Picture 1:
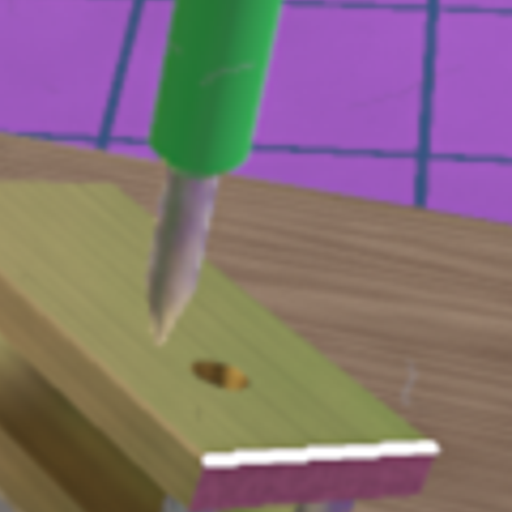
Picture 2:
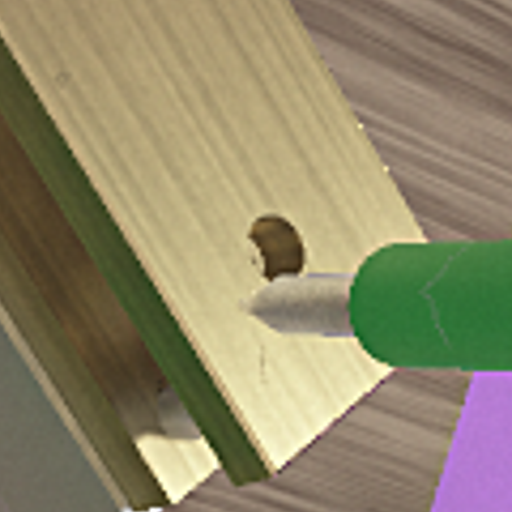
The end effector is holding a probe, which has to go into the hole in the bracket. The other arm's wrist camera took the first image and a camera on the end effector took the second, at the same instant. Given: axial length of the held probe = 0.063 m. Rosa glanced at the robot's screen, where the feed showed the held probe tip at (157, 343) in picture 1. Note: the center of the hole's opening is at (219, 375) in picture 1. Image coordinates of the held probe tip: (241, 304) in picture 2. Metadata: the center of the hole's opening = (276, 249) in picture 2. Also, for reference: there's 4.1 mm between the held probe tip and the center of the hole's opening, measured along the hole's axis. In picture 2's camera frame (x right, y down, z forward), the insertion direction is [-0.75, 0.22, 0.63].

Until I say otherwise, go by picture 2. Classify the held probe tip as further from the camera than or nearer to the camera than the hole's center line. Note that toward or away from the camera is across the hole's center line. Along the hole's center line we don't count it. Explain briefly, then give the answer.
Picture 2: tip at (241, 304), hole at (276, 249)
Picture 1: tip at (157, 343), hole at (219, 375)
Let g be the gap along the axis, d the offset away from picture 2's camera, and s the offset downward in picture 2
s ≈ 3.1 mm
In picture 2 it looks -3.9 mm out along the axis: 0.66 g + 0.75 d - 0.01 s = -3.9
In picture 1 it looks -6.1 mm across the axis (right is positive): 0.87 d + 0.49 s = -6.1
Solving: g = 4.1 mm, d = -8.8 mm
Answer: Nearer
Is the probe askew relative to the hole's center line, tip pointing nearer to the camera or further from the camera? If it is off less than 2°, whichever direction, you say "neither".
Further
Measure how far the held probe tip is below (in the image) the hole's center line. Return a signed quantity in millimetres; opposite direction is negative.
+3.1
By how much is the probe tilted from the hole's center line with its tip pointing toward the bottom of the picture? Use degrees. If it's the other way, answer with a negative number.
-10
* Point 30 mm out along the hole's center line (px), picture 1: (319, 71)
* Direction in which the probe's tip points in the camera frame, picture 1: [-0.09, 0.76, 0.65]
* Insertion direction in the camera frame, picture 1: [-0.23, 0.86, 0.46]
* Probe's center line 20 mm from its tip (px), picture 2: (392, 305)
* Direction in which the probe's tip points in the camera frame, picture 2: [-0.68, 0.00, 0.74]
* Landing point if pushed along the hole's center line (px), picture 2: (208, 315)
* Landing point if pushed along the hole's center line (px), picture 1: (145, 383)
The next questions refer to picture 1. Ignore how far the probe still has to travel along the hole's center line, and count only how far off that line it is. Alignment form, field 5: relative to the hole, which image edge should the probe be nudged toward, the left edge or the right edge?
Right edge
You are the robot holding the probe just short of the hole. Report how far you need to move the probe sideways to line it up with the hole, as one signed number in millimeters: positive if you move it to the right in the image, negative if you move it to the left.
+6.2 mm
